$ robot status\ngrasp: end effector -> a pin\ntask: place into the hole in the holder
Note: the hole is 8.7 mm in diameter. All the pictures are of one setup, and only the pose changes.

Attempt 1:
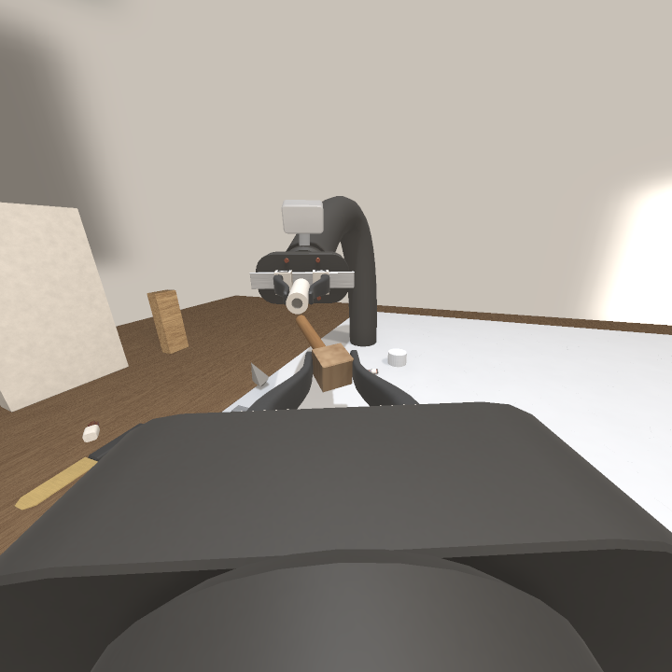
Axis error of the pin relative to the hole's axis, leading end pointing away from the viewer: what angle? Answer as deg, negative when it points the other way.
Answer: -4
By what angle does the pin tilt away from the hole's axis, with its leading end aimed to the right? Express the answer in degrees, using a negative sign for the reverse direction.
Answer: -22
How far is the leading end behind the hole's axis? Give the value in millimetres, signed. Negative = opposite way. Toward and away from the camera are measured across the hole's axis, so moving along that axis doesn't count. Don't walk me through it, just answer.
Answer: +2.3
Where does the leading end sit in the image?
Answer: (300, 320)

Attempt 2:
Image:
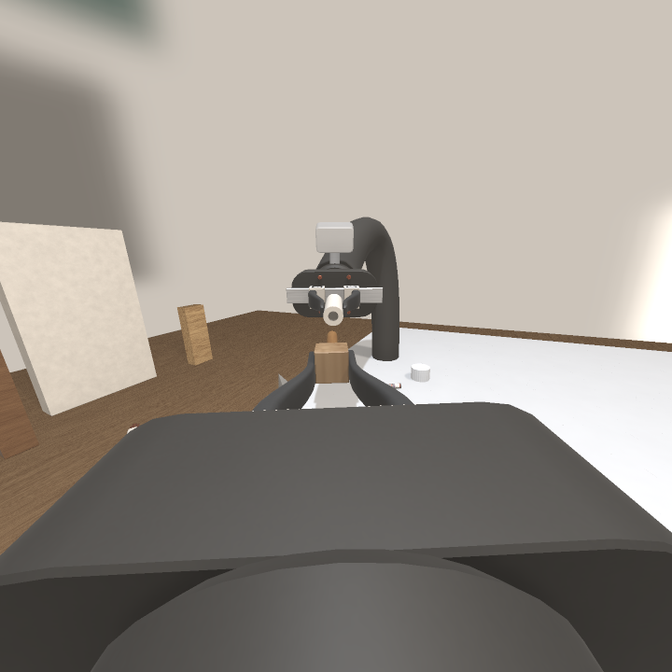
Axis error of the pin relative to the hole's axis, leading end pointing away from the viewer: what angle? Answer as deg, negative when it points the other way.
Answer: +5
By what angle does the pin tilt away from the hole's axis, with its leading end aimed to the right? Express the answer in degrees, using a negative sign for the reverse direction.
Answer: -1
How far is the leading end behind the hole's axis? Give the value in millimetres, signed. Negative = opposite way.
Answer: +4.4
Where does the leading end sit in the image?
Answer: (332, 335)

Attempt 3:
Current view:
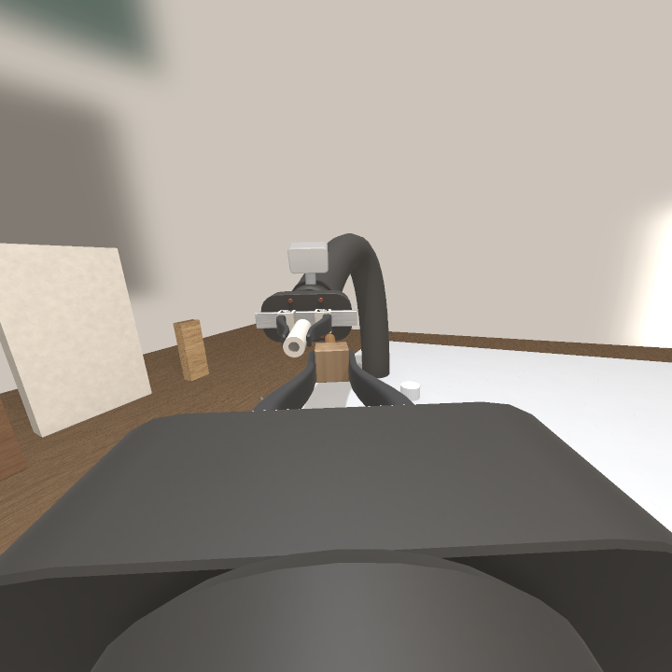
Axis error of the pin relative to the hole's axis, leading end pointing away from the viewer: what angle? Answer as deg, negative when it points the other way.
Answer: +5
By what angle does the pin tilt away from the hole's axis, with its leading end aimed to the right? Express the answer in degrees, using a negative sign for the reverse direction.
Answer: -1
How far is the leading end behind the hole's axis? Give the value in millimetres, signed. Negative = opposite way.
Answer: -19.1
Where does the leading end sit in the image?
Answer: (329, 338)
